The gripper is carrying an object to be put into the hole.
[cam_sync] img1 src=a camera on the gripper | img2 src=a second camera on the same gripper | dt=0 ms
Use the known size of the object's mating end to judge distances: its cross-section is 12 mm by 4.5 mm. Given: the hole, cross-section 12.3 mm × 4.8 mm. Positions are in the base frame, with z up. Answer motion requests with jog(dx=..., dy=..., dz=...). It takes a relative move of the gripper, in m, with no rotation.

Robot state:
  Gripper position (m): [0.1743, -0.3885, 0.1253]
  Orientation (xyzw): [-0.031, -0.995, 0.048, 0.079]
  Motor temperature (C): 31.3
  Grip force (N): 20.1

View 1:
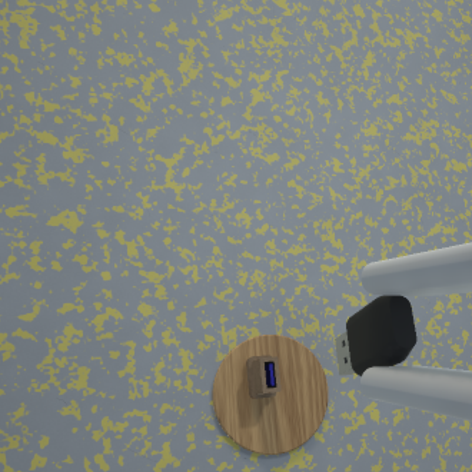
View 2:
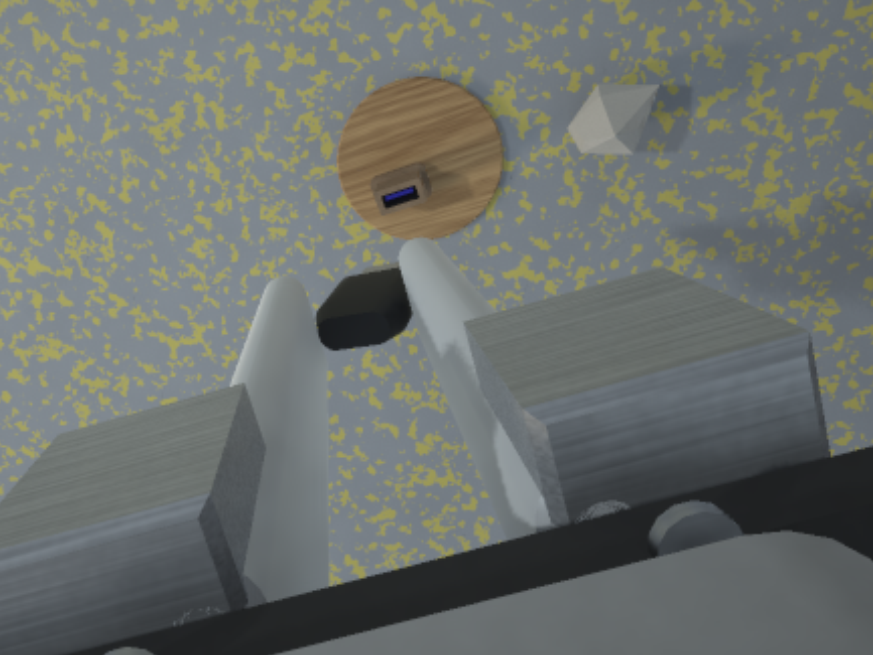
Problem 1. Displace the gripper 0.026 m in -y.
jog(dx=0.0000, dy=-0.0260, dz=0.0000)
